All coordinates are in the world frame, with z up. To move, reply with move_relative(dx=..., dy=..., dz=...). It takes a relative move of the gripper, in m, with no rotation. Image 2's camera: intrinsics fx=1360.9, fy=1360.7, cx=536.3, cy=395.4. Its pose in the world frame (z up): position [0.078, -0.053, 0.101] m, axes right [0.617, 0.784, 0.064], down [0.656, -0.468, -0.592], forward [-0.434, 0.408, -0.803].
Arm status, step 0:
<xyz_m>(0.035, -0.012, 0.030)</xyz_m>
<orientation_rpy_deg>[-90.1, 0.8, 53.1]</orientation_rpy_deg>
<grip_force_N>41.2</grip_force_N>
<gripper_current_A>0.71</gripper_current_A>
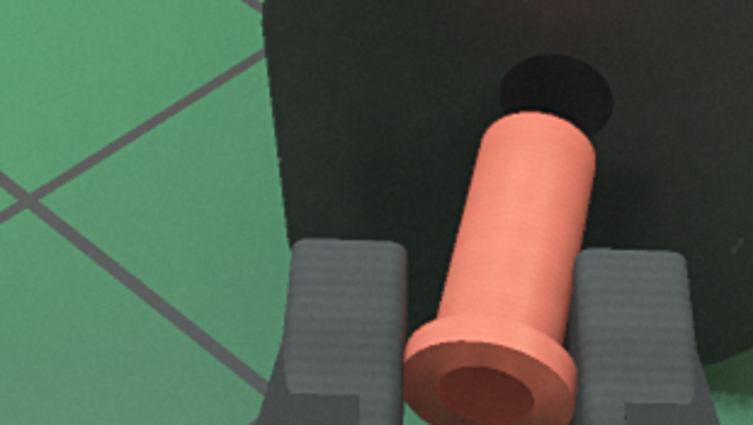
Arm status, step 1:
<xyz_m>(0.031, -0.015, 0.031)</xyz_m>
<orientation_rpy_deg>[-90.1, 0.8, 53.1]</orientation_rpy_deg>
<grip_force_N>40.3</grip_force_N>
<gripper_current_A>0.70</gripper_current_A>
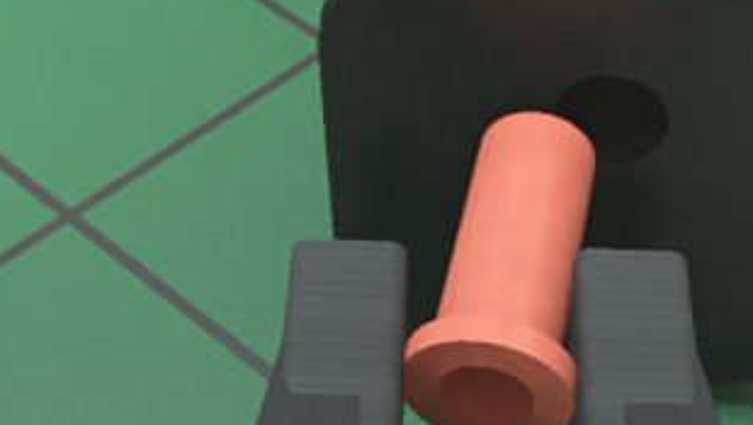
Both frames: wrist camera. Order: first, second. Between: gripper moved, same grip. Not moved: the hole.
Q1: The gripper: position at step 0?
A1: (0.035, -0.012, 0.030)
